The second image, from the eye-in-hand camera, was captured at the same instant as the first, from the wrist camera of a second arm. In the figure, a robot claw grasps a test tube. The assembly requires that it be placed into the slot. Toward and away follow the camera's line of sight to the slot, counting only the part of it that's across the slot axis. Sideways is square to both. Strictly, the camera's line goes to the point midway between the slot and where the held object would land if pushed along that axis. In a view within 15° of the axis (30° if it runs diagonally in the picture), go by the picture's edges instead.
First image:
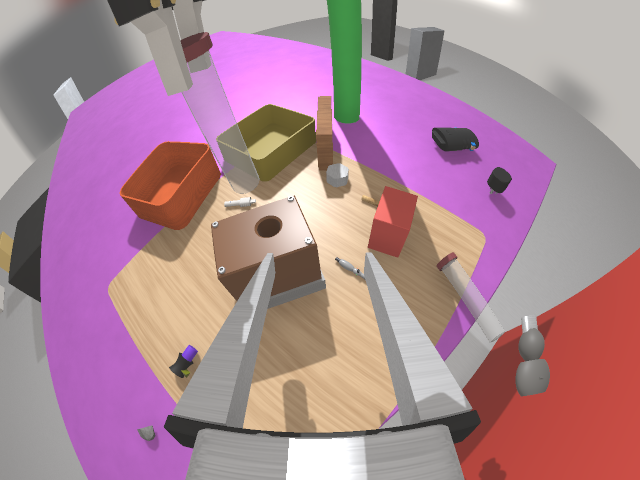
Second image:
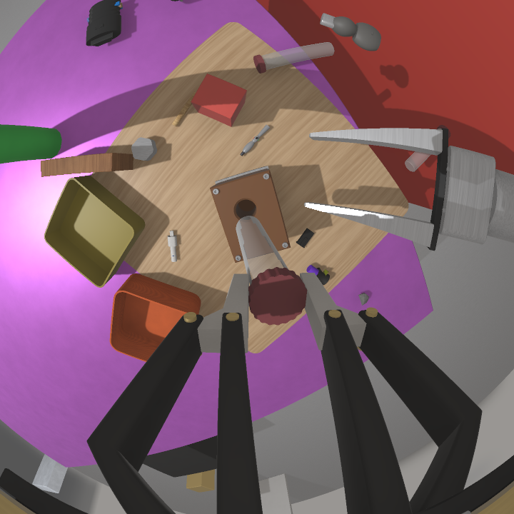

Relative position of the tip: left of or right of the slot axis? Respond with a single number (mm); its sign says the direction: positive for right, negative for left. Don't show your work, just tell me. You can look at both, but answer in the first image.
-5
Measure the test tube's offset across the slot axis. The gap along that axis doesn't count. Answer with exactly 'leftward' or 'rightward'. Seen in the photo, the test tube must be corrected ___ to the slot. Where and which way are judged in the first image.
rightward
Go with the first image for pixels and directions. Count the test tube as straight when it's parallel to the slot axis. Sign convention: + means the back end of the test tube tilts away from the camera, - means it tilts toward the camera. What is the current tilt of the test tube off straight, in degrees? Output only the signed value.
-6.7
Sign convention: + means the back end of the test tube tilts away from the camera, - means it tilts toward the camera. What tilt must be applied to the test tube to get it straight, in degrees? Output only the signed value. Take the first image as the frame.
+6.7
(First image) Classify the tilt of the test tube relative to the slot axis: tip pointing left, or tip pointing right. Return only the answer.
right
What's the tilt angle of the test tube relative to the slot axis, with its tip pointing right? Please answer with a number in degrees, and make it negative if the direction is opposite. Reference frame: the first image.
4.4
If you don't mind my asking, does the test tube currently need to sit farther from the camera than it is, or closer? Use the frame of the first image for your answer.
farther
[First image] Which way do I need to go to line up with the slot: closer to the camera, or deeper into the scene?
Deeper into the scene.
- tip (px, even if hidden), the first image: (246, 183)
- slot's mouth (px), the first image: (268, 226)
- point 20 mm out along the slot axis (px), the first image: (263, 211)
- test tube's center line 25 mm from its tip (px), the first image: (234, 159)
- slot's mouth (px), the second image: (246, 210)
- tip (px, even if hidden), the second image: (248, 227)
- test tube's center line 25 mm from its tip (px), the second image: (252, 237)
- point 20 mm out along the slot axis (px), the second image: (245, 214)
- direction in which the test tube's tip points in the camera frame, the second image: [-0.14, -0.41, 0.90]
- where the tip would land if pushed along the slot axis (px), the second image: (249, 214)
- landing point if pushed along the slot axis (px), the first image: (263, 229)
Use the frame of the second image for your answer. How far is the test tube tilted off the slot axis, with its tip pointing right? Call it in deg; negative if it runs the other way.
-7.8
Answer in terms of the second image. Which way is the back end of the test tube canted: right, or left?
It's canted right.
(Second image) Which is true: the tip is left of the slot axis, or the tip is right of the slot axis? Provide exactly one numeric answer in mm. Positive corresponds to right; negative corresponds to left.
3
